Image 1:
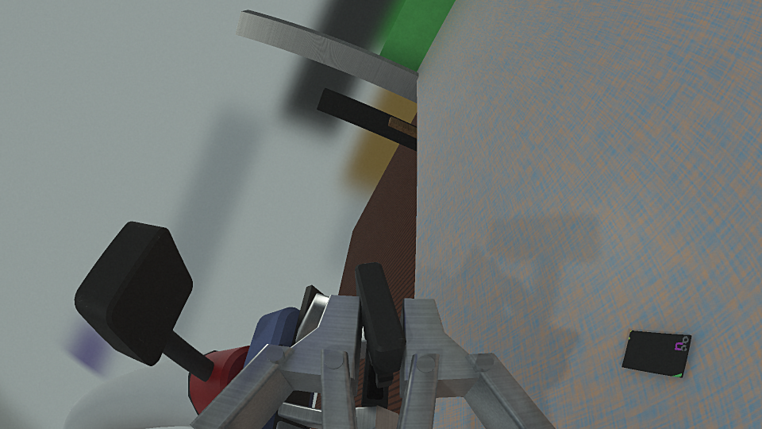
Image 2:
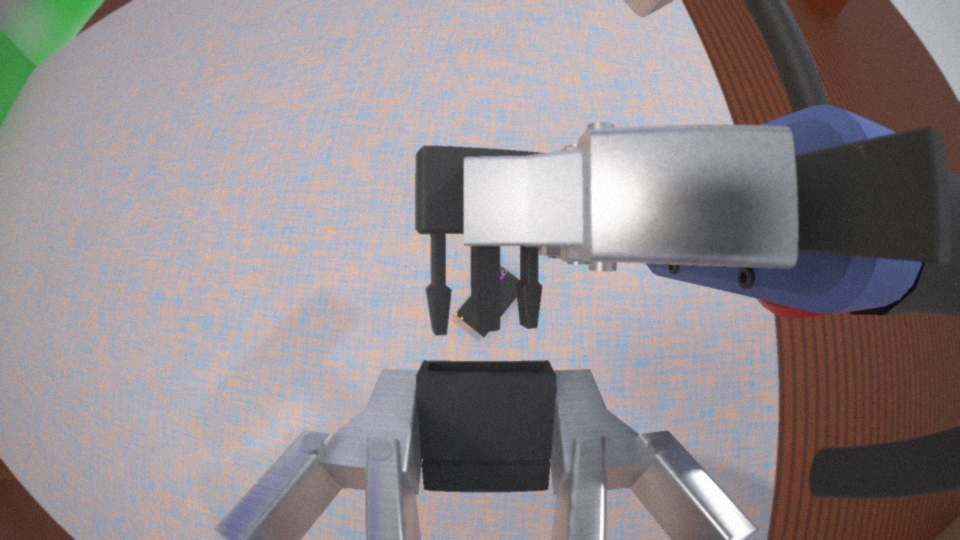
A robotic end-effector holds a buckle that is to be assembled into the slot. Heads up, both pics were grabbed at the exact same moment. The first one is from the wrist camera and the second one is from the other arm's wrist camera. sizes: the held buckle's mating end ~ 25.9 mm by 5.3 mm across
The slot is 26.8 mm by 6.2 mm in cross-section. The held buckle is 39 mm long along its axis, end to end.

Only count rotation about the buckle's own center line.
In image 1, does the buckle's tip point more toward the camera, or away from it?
away
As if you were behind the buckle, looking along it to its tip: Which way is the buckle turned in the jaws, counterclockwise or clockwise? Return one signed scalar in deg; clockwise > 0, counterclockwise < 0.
-15
